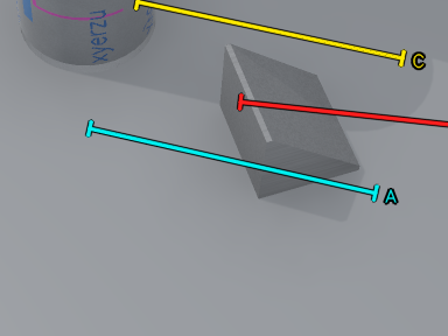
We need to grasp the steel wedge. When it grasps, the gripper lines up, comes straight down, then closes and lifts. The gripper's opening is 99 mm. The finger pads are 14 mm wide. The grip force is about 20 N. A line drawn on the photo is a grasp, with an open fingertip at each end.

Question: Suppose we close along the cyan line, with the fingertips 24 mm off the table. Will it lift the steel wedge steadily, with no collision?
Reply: No
